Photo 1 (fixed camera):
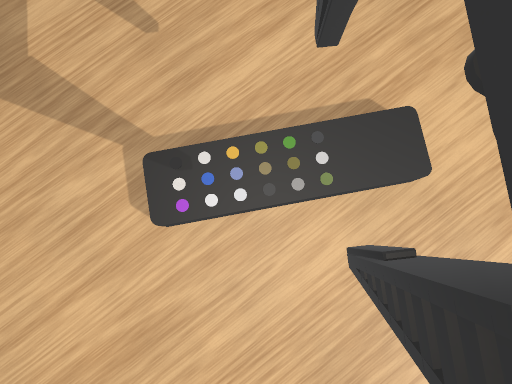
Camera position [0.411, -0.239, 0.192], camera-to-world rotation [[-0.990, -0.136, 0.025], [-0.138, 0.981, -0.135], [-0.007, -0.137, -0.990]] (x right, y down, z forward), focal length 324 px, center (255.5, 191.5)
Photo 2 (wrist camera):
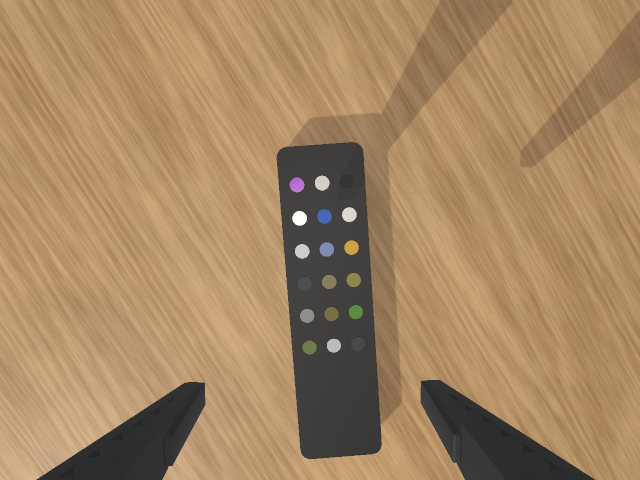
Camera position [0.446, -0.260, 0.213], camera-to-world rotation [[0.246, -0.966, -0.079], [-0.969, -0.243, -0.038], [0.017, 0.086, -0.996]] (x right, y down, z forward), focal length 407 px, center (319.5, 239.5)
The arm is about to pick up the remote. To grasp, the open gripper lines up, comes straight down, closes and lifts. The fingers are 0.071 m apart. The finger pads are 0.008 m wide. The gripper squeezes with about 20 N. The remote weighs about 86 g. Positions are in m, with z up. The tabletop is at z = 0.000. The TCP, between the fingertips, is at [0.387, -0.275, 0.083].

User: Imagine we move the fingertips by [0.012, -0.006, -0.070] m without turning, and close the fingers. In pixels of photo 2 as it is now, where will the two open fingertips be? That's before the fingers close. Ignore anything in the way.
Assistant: [259, 307] and [400, 306]

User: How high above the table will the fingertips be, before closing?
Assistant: 0.013 m

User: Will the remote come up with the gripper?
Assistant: Yes
